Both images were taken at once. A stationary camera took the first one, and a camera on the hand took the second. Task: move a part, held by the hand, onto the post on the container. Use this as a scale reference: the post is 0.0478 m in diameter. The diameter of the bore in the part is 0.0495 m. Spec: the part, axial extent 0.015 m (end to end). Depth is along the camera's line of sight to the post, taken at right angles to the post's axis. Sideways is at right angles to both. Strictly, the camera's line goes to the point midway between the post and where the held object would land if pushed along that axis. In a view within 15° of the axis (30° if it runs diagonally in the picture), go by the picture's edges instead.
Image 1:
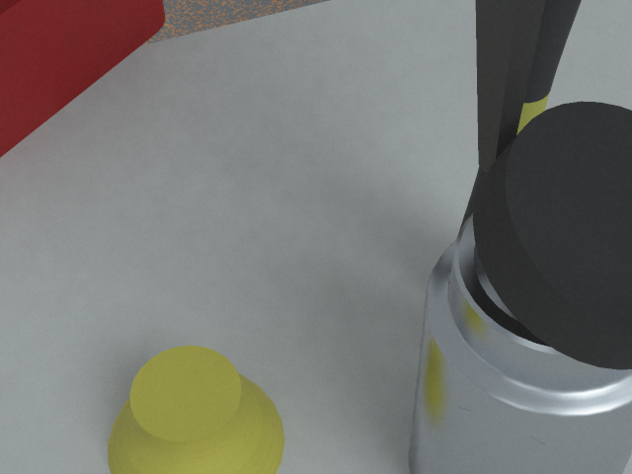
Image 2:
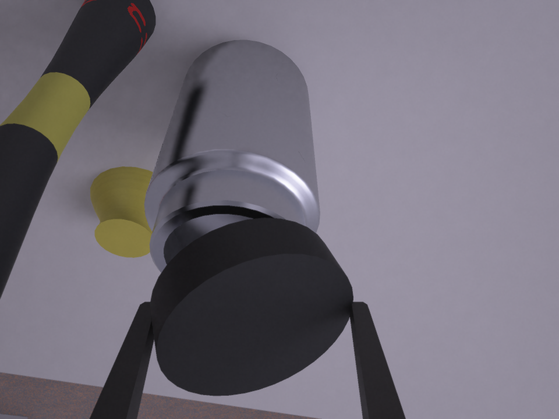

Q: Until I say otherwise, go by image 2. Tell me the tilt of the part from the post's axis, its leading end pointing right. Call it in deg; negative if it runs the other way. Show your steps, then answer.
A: Leading end at [246, 292]
10 mm back along its center line: [256, 319]
If it were straight, that would be at [244, 323]
The difference has a component of 11.8 px right
At about 3.69 px/mm, that's 11.8 / 3.69 = 3.2 mm
Its back end leans asin(3.2 / 10) = 19° that way, so its leading end points left
Answer: -19
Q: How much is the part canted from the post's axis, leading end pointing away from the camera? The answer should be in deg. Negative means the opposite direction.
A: 10
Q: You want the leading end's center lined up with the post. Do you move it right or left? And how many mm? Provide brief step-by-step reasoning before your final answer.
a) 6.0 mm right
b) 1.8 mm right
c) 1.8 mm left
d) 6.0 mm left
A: Leading end at [246, 292], post at [228, 259]
Gap along the axis ≈ 11.2 mm
Pushed straight on, it lands at [248, 262]
Its miss has a component of 19.7 px right
Scale that way ≈ 3.28 px/mm
Offset = 19.7 / 3.28 = 6.0 mm
Answer: d
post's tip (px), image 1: [563, 262]
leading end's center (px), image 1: [590, 248]
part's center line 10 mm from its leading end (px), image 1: [616, 225]
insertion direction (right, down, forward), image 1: [0.01, 0.64, 0.77]
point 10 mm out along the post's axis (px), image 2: [225, 286]
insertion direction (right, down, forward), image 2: [0.00, -0.70, 0.71]
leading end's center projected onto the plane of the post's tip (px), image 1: [580, 281]
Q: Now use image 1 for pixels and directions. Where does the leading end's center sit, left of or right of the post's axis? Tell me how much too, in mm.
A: 4.6 mm right
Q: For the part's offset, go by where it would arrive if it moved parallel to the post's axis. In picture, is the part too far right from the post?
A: Yes
